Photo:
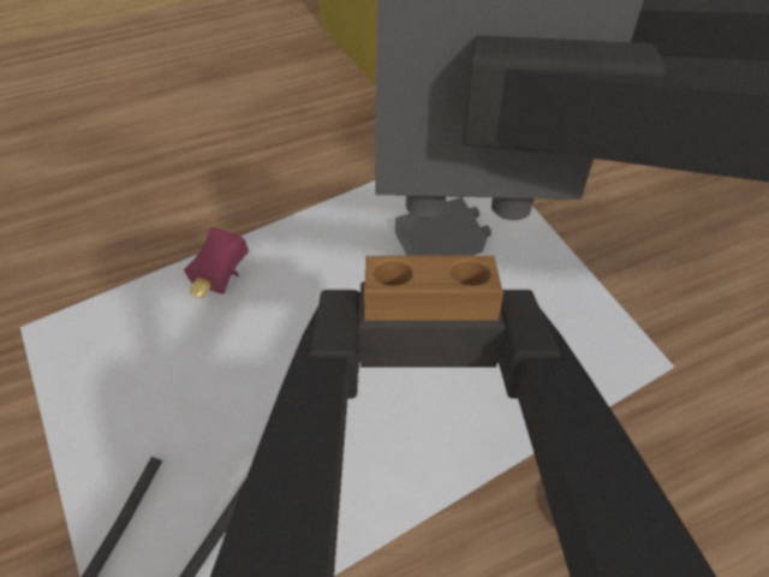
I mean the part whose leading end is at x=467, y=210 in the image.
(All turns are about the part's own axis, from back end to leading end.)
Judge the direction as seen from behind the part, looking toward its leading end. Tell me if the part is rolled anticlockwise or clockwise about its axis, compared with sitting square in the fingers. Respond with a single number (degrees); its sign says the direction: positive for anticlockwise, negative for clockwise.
9.9

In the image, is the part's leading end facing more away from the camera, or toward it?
Away
